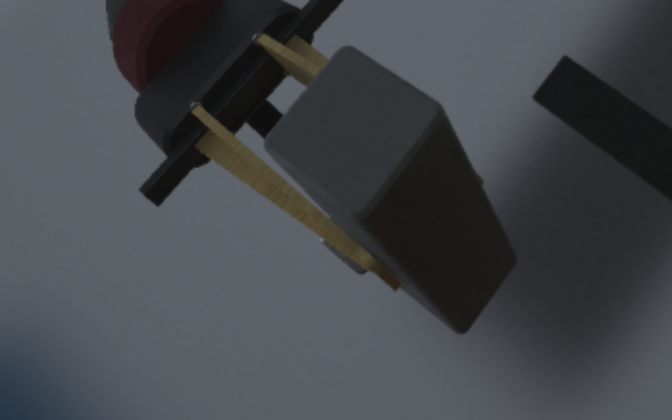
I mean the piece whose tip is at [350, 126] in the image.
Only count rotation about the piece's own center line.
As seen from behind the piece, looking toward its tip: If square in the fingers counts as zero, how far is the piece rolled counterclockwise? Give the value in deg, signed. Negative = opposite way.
-3
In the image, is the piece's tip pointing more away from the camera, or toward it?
Toward
